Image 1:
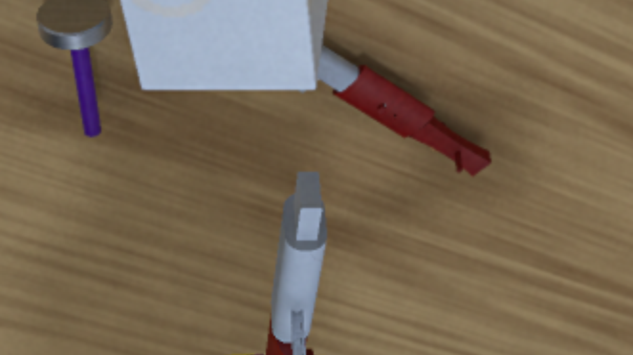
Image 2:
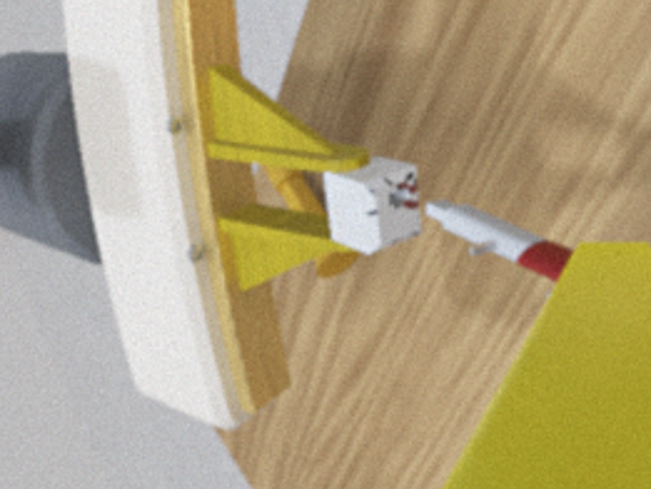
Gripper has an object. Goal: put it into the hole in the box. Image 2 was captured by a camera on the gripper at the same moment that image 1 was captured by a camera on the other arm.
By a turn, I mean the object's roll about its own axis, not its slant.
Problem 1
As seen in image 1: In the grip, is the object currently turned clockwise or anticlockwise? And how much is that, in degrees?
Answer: anticlockwise, 9°
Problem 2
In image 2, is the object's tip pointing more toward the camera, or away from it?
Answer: away
